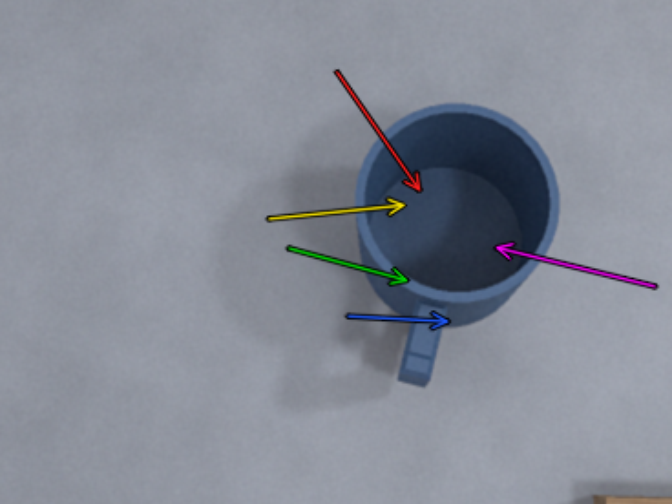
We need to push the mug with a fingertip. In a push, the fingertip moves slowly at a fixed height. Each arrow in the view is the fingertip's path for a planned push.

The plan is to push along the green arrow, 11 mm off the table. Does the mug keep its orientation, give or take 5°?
No
